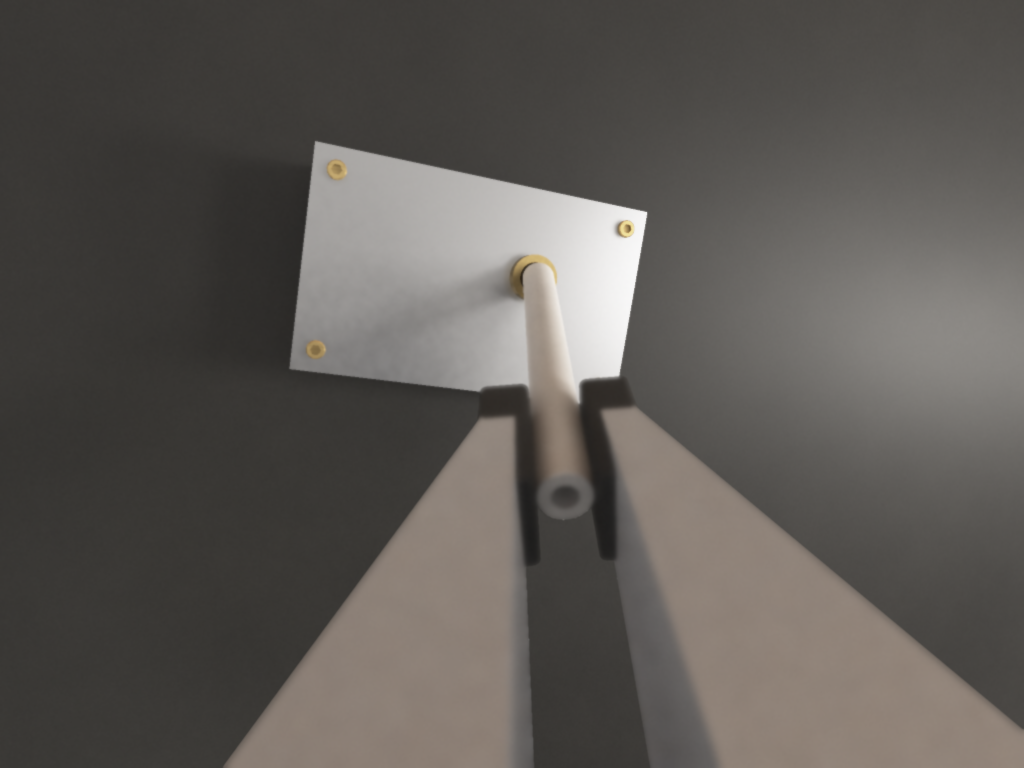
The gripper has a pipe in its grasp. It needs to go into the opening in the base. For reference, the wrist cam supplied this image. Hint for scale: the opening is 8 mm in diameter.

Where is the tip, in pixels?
(538, 277)

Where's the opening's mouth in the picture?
(535, 278)

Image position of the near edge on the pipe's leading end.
(522, 277)

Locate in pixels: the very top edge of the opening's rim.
(534, 262)

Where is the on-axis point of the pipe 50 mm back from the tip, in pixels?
(549, 367)

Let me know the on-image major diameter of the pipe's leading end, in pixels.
31 px

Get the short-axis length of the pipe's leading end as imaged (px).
29 px

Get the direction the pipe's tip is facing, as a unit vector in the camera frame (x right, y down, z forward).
[-0.01, -0.48, 0.88]

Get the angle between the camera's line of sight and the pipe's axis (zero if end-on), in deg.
19°

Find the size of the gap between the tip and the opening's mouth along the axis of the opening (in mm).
2.8 mm

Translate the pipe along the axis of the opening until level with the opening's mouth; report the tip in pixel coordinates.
(535, 277)

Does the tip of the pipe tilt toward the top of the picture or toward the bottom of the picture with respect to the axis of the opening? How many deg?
Up, 19°

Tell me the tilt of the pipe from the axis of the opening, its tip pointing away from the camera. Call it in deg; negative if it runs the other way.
+16

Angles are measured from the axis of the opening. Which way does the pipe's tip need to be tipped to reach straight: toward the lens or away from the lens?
Toward the lens, by 16°.
